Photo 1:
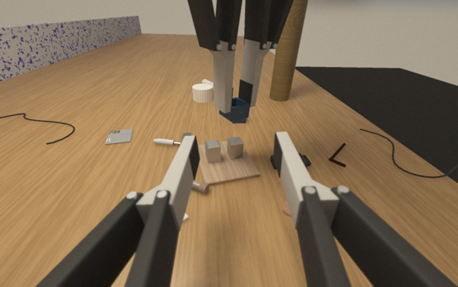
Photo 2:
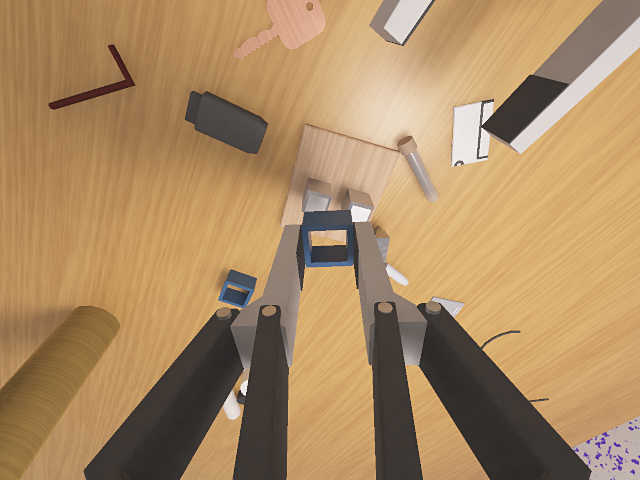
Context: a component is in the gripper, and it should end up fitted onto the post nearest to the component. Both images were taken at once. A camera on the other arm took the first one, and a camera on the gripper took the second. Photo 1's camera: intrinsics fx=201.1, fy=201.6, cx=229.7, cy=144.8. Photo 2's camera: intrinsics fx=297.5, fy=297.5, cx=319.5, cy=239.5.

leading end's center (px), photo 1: (233, 115)
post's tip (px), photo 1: (235, 139)
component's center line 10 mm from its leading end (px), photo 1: (234, 107)
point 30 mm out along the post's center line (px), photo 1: (236, 118)
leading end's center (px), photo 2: (328, 230)
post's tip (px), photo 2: (316, 205)
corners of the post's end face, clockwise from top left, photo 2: (309, 194), (328, 199), (323, 216), (304, 211)
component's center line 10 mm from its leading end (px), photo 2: (328, 240)
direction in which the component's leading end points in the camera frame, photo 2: [0.02, -0.54, 0.84]
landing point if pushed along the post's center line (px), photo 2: (326, 202)
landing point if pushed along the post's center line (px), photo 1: (232, 142)
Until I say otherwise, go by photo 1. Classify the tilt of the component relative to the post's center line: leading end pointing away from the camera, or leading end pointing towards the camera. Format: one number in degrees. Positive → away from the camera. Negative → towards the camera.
-1
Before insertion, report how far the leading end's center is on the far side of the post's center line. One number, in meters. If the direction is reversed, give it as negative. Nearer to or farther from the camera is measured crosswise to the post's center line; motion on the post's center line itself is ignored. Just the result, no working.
-0.0056
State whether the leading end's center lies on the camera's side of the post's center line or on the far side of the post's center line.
camera's side
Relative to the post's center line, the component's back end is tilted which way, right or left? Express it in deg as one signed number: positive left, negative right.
-2
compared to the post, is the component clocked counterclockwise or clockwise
counterclockwise
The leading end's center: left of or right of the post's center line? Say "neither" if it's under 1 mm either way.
left
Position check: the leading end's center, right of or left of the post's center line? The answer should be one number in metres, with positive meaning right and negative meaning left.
-0.0038
